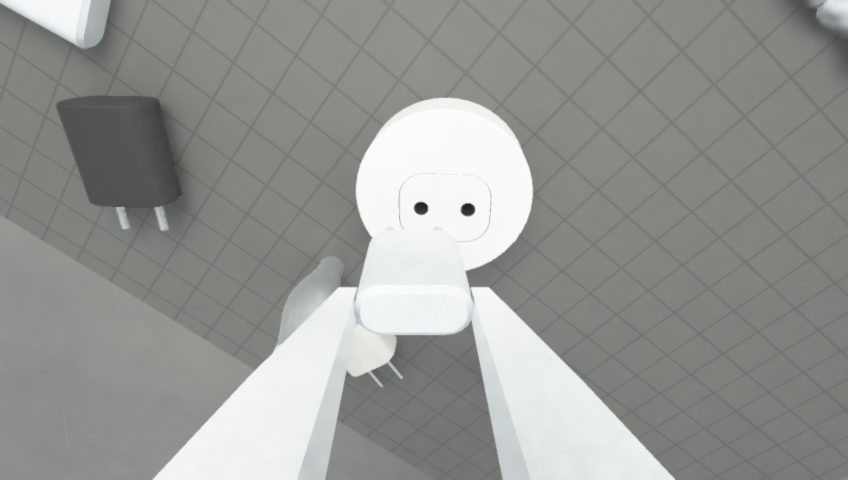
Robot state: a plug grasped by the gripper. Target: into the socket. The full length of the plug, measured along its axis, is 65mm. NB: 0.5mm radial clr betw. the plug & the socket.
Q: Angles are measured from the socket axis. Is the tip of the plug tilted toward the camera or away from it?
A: away
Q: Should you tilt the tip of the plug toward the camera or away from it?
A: toward
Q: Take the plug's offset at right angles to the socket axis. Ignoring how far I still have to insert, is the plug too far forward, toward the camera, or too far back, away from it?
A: It's too far back.
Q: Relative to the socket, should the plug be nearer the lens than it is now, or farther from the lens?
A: Nearer
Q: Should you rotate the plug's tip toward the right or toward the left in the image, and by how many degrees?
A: Toward the right, 4°
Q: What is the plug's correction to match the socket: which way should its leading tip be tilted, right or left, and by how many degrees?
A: Right, 4 degrees
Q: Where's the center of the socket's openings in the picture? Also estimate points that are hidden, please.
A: (444,209)
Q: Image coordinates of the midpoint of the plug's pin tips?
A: (413,231)
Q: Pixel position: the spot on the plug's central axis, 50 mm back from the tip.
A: (413,288)
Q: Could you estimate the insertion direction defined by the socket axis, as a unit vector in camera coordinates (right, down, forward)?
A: [0.09, -0.46, 0.88]
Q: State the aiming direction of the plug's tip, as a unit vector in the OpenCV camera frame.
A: [0.00, -0.35, 0.94]
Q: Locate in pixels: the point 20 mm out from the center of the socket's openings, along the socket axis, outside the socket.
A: (442,231)
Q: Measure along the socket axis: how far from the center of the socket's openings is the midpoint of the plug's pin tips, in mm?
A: 11.0 mm
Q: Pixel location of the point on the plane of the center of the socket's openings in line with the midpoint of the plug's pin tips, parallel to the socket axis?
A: (416,219)
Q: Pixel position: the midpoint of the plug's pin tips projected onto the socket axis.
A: (443,220)
